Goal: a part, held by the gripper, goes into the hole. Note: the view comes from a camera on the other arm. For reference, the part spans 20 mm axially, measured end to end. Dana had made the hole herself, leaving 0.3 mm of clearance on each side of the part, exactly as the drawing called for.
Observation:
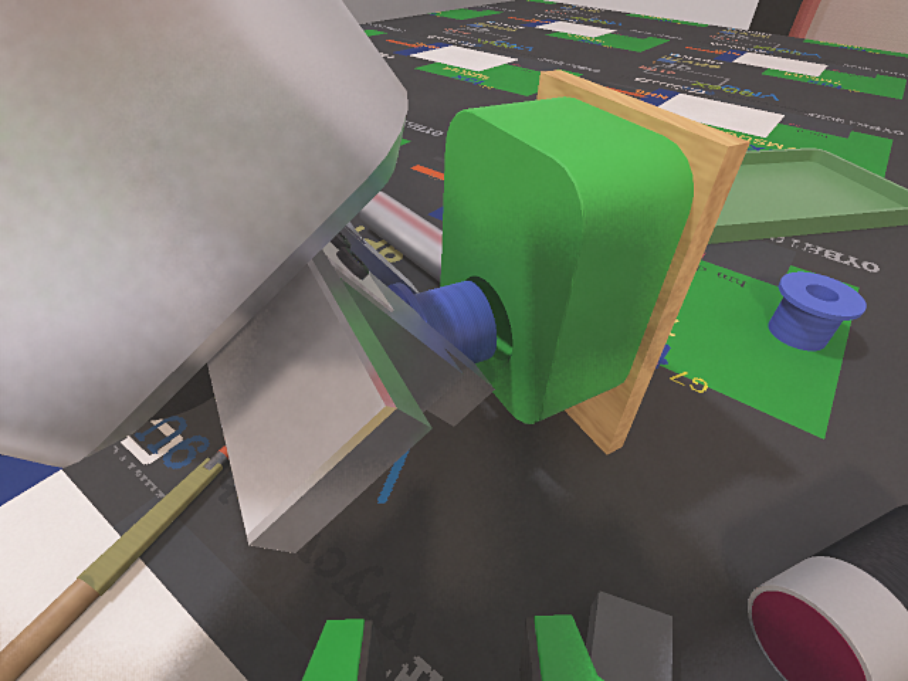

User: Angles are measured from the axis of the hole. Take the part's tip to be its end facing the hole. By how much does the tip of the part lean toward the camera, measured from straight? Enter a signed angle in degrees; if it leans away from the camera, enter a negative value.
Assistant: 2°
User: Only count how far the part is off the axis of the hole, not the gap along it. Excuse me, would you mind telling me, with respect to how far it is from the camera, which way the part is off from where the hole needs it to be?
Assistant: Too near the camera
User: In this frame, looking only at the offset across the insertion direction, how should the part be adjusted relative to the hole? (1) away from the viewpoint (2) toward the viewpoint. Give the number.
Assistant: 1
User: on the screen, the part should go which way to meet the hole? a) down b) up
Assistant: a
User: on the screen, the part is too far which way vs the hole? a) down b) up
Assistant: b
